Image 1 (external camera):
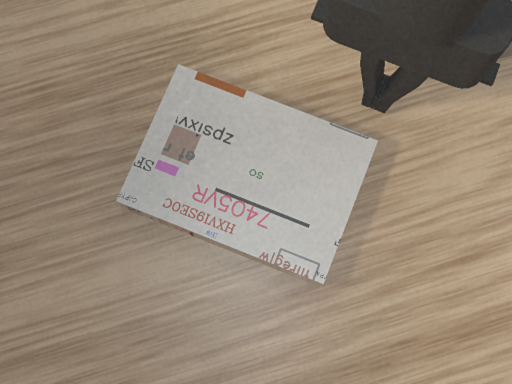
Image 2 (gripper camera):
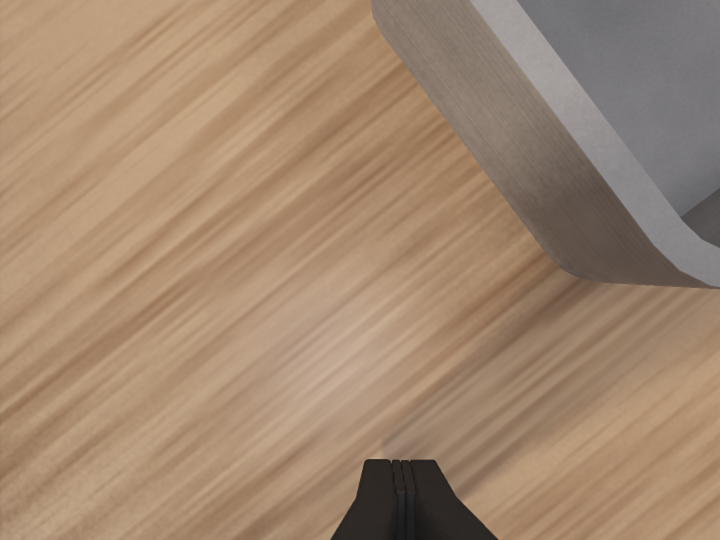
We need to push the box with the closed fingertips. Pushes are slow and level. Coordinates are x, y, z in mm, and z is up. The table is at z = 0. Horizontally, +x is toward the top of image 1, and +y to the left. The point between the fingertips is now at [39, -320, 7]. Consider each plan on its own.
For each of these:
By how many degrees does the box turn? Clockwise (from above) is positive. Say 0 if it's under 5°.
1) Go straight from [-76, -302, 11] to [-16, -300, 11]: -16
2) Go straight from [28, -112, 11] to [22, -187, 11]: 13
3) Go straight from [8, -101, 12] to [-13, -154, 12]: 0
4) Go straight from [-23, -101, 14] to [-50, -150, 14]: -12
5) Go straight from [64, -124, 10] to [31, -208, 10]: 19
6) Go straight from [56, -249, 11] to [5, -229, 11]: 0
